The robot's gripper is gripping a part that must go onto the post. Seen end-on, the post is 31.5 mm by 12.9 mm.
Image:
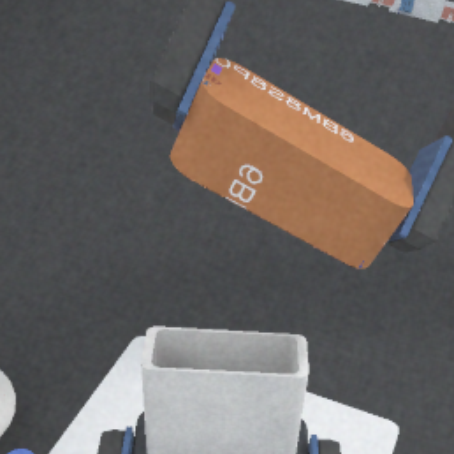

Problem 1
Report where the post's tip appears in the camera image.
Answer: [226, 351]
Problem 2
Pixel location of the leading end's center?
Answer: [276, 198]
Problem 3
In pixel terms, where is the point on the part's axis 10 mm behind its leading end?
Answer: [306, 147]
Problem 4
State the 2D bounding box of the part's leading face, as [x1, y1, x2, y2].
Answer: [163, 122, 370, 277]
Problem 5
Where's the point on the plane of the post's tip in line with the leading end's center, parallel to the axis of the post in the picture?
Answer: [263, 340]
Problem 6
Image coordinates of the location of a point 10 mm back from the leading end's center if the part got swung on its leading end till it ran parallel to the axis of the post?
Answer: [282, 140]
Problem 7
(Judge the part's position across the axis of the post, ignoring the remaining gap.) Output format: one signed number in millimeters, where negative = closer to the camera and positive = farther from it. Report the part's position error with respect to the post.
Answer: 4.3
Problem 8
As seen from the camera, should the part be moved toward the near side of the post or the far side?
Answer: near
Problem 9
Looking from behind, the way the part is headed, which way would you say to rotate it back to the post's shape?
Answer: Counterclockwise.
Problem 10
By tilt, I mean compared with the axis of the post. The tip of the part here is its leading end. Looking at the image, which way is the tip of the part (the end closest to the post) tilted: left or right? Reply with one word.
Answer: left
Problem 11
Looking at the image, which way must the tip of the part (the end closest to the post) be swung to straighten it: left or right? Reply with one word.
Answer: right
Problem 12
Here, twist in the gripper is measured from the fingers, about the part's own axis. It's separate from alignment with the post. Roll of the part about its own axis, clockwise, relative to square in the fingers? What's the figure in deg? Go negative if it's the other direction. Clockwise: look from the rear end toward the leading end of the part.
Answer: +1
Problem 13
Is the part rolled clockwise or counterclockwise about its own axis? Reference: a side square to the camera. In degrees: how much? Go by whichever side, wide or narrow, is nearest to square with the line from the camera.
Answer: 7 degrees counterclockwise
